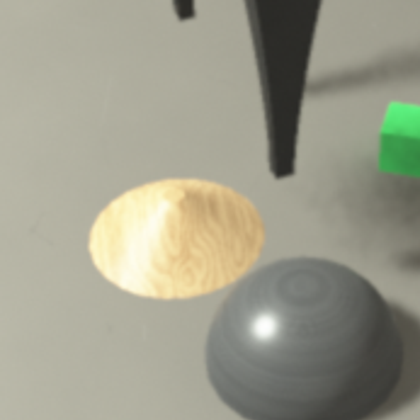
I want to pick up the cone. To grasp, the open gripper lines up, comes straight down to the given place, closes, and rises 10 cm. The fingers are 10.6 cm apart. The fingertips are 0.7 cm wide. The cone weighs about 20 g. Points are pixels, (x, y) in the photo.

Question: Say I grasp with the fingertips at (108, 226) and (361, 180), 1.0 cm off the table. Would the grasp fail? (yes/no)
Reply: yes
